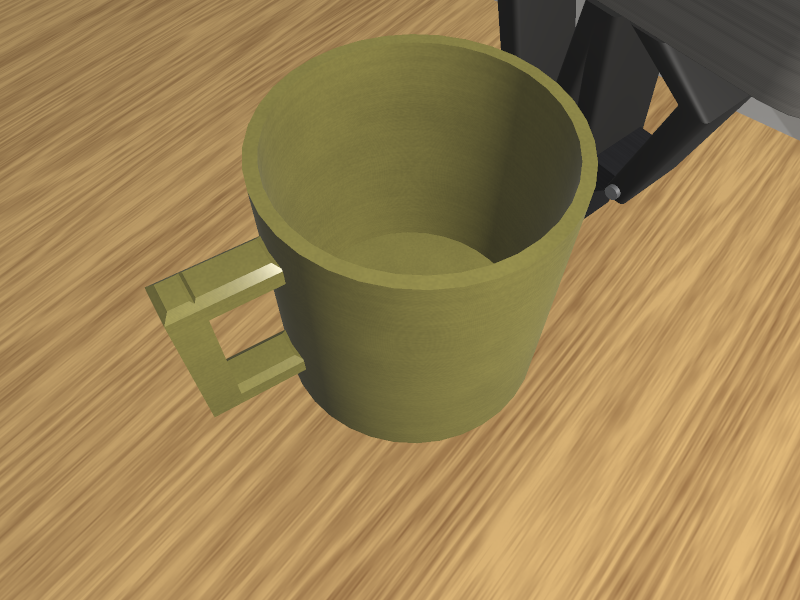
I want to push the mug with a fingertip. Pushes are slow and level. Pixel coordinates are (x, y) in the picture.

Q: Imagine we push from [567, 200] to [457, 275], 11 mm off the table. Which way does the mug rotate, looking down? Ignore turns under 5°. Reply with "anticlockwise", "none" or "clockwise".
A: none

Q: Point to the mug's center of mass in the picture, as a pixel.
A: [396, 274]
